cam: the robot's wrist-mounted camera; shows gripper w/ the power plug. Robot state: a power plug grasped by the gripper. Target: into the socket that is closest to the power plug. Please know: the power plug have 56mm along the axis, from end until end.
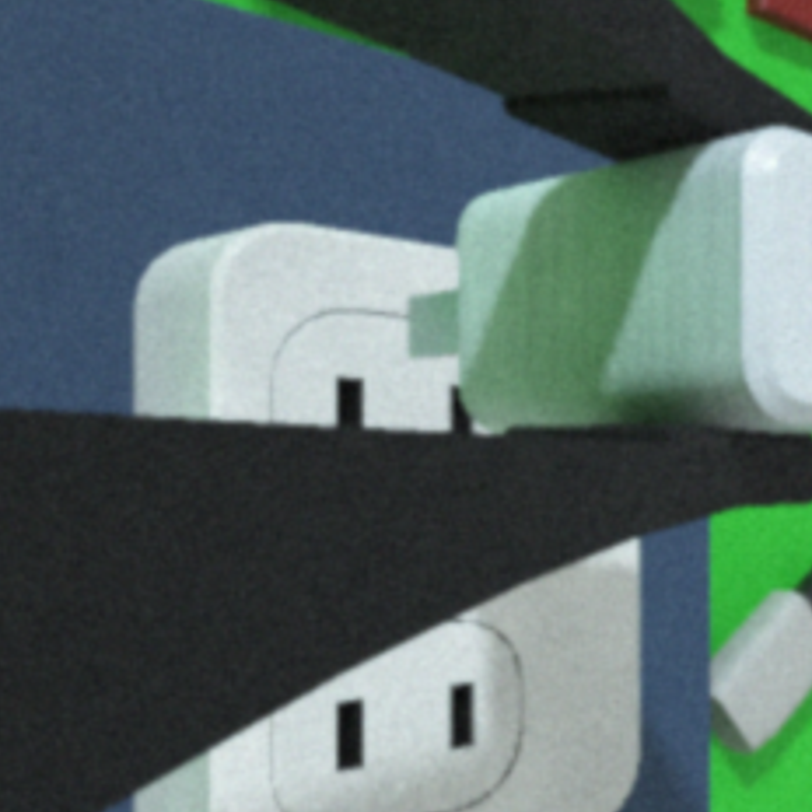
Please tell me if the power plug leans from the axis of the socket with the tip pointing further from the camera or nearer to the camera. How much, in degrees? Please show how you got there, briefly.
If it were straight, the power plug would be seen about 31° from end-on
It's seen about 32° from end-on
Its tail end leans 32 - 31 = 1° further from the camera, so its tip points nearer to the camera
Answer: 1° nearer
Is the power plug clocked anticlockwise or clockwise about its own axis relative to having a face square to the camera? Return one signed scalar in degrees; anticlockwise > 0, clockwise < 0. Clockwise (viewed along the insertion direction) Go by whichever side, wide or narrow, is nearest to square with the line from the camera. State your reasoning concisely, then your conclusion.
Across its tip, its midline runs from [472, 305] to [472, 364]
Square to the camera, that would run from [466, 305] to [478, 364]
So it's rolled about 12° clockwise
Answer: -12
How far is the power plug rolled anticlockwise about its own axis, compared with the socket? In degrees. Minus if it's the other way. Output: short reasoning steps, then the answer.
Across its tip, its midline runs from [472, 305] to [472, 364]
Matched to the socket, that would run from [472, 305] to [472, 364]
So it's rolled about 0°
Answer: 0
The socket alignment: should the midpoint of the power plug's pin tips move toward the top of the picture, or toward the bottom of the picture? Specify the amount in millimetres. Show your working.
Tip at [472, 334], socket at [408, 414]
Gap along the axis ≈ 16.1 mm
Pushed straight in, it lands at [391, 343]
Its miss has a component of 72.4 px toward the top of the picture
Scale that way ≈ 8.82 px/mm
Offset = 72.4 / 8.82 = 8.2 mm
Answer: 8.2 mm down
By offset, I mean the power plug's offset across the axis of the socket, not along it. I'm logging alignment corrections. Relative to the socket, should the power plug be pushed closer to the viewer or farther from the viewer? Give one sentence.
It should be pushed farther from the viewer.
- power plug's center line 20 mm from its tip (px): [590, 320]
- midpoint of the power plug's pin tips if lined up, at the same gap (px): [489, 410]
